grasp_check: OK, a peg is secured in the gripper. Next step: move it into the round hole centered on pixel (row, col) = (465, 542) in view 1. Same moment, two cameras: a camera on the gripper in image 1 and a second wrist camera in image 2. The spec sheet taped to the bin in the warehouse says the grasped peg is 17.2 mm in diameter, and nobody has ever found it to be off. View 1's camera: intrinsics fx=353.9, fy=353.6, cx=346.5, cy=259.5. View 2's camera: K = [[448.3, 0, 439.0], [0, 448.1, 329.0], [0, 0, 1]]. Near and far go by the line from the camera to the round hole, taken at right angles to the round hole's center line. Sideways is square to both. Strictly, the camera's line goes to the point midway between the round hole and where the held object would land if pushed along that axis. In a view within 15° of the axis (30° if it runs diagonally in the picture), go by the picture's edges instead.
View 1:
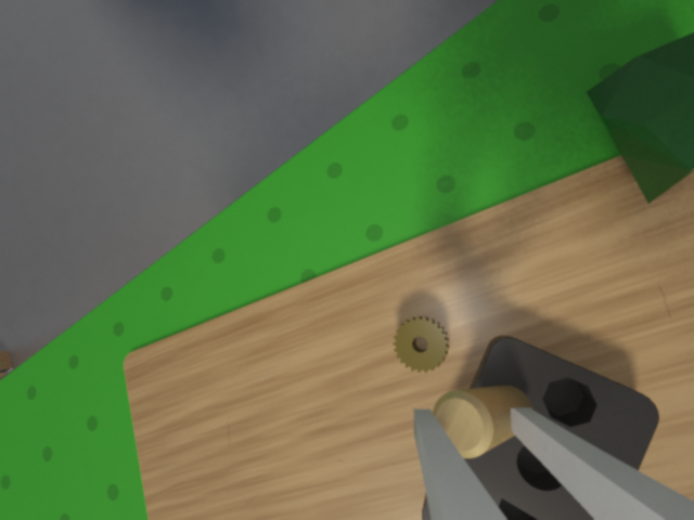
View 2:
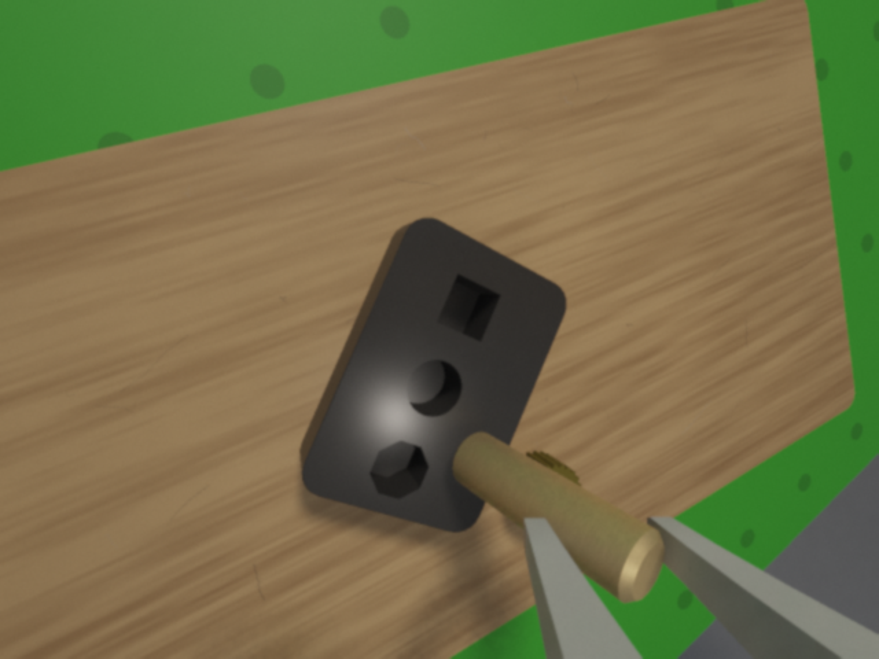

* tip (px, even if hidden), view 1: (510, 408)
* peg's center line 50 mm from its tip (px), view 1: (468, 420)
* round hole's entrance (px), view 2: (435, 388)
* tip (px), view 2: (469, 455)
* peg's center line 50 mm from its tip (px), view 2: (613, 548)
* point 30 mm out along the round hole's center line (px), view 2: (473, 416)
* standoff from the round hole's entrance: 3.5 mm
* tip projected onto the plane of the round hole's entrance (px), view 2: (465, 451)
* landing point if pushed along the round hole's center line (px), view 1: (509, 406)
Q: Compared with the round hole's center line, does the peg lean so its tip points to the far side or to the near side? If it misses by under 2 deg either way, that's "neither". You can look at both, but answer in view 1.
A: far side
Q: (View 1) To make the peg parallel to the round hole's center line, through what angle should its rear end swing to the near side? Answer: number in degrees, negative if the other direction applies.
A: -15
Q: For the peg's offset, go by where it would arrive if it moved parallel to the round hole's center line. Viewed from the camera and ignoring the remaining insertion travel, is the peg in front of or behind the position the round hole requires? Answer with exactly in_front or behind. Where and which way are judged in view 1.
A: in_front
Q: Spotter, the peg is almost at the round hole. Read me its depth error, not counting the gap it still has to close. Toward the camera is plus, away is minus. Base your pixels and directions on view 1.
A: +23.9 mm
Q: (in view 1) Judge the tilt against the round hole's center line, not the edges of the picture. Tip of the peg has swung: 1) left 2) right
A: 2
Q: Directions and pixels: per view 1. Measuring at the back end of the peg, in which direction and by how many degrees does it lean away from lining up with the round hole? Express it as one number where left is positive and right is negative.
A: +14°
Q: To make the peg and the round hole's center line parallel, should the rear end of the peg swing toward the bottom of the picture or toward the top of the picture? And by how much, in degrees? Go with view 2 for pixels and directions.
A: up, 8 deg
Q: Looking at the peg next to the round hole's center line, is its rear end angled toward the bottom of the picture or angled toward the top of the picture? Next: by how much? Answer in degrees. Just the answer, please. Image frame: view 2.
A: down, 8 deg
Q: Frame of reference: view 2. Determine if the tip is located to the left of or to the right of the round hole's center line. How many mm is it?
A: right, 10.4 mm
